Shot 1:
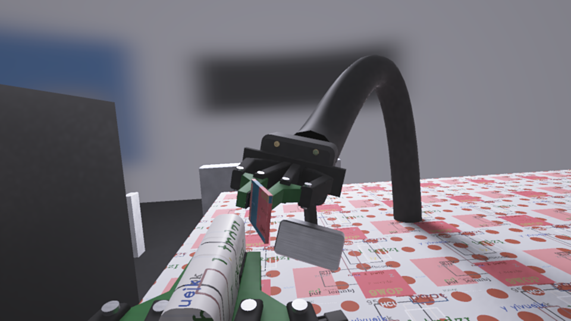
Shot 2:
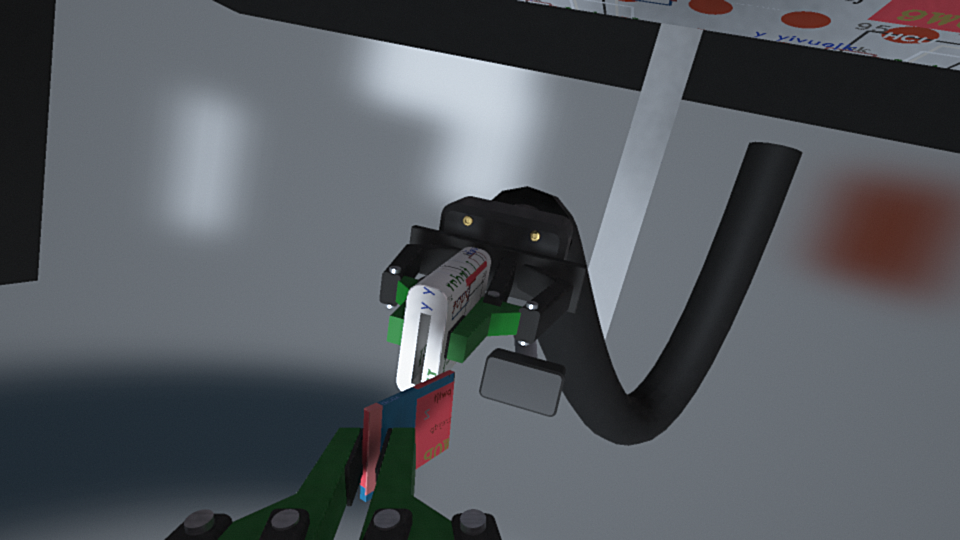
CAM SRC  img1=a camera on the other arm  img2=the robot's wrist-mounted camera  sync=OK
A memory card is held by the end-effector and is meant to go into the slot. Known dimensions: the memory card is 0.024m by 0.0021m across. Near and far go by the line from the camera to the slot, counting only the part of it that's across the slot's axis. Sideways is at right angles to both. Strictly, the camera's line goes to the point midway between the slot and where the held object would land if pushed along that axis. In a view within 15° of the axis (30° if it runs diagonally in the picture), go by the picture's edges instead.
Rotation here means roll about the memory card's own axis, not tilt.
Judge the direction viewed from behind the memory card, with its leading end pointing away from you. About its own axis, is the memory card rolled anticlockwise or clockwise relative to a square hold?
clockwise
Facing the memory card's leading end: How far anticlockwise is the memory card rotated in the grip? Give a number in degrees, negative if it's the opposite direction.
6
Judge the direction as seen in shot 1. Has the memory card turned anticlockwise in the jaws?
yes
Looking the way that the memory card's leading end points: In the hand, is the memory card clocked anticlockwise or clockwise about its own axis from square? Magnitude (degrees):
6° clockwise
